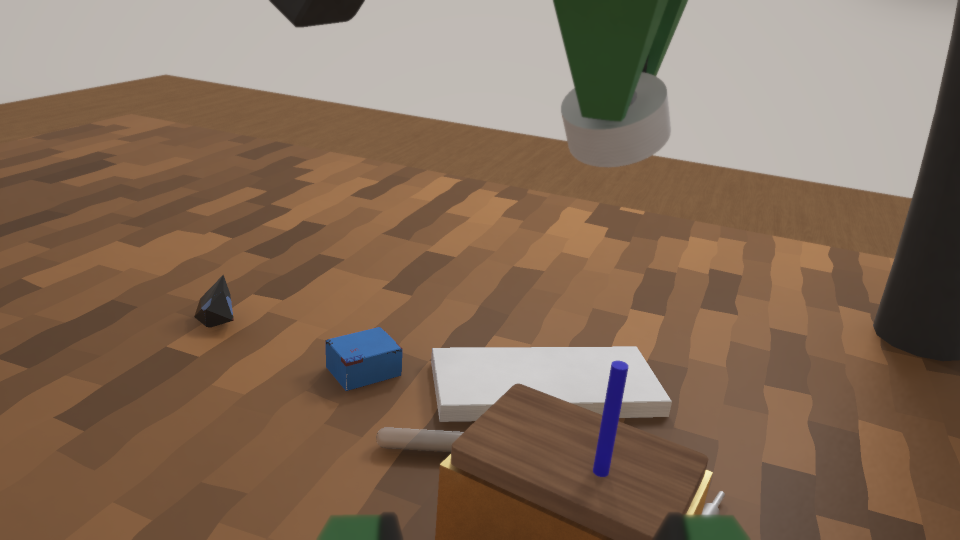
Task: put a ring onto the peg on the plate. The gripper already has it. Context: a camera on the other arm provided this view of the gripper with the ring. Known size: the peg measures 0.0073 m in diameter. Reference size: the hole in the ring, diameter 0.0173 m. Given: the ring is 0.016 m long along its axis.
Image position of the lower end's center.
[618, 136]
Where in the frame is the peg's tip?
[620, 365]
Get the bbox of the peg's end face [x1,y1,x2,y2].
[611, 360, 628, 369]
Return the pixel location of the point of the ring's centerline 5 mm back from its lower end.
[617, 125]
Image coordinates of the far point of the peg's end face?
[620, 360]
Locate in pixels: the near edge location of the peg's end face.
[619, 369]
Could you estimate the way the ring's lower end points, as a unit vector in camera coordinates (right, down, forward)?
[0.26, 0.71, 0.66]
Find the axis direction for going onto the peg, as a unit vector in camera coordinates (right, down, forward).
[-0.07, 0.91, 0.41]
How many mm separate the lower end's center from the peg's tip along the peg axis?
96.3 mm
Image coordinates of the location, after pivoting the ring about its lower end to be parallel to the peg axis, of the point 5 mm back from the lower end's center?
[620, 123]
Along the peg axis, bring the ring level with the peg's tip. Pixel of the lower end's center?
[584, 356]
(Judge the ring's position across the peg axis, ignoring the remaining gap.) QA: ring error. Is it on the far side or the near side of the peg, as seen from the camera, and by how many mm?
Far side, 2.1 mm
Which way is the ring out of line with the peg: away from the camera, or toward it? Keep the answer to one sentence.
It is out of line away from the camera.
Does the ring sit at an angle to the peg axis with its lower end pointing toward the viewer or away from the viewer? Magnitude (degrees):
away, 22°
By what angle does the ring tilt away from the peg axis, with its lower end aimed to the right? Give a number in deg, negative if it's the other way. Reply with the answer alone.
14
